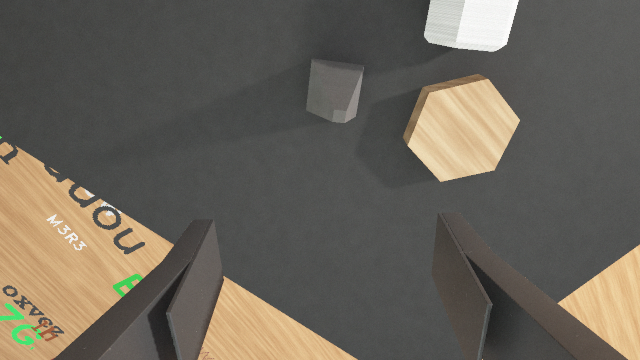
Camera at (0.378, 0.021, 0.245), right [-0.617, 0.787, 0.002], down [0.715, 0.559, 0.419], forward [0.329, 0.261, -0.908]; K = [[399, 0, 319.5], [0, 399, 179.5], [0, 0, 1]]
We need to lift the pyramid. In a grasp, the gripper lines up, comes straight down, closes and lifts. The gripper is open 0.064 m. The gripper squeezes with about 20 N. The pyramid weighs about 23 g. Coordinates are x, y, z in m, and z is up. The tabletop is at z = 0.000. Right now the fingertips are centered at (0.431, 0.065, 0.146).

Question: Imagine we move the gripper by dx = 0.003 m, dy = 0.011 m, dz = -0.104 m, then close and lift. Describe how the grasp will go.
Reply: The fingers miss it, and close on air.

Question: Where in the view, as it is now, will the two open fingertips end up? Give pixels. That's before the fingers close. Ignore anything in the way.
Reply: (277, 153) and (395, 150)

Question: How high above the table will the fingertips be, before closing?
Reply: 0.042 m
